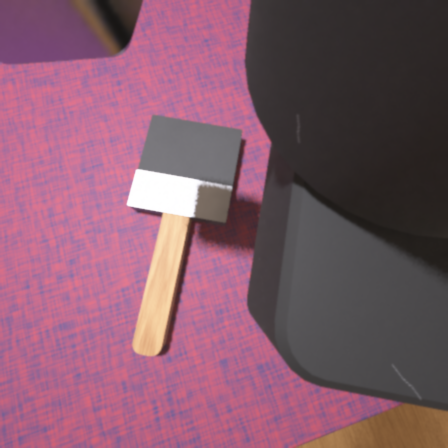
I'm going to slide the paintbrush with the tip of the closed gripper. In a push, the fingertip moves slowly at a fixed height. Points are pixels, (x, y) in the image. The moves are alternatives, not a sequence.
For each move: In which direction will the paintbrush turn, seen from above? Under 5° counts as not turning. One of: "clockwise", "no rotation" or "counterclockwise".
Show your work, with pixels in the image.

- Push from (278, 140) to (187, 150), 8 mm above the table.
Center of mass: (181, 202)
Looking along the push, its line passes 38 mm right of the center of mass.
Pushing on the right turns it counterclockwise.
Answer: counterclockwise

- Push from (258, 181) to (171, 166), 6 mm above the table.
Center of mass: (181, 202)
Looking along the push, its line passes 25 mm right of the center of mass.
Pushing on the right turns it counterclockwise.
Answer: counterclockwise

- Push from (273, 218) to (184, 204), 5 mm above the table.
Center of mass: (181, 202)
Looking along the push, its line passes 1 mm left of the center of mass.
That leaves almost no lever to turn it.
Answer: no rotation

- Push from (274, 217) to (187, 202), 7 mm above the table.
Center of mass: (181, 202)
Looking along the push, its line passes 1 mm right of the center of mass.
That leaves almost no lever to turn it.
Answer: no rotation

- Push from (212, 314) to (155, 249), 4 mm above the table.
Center of mass: (181, 202)
Looking along the push, its line passes 35 mm left of the center of mass.
Pushing on the left turns it clockwise.
Answer: clockwise

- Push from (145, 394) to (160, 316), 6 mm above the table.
Center of mass: (181, 202)
Looking along the push, its line passes 1 mm right of the center of mass.
That leaves almost no lever to turn it.
Answer: no rotation

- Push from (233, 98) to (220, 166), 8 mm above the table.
Center of mass: (181, 202)
Looking along the push, its line passes 22 mm left of the center of mass.
Pushing on the left turns it clockwise.
Answer: clockwise

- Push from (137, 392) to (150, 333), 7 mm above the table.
Center of mass: (181, 202)
The line of the push goes through the center of mass.
That leaves almost no lever to turn it.
Answer: no rotation
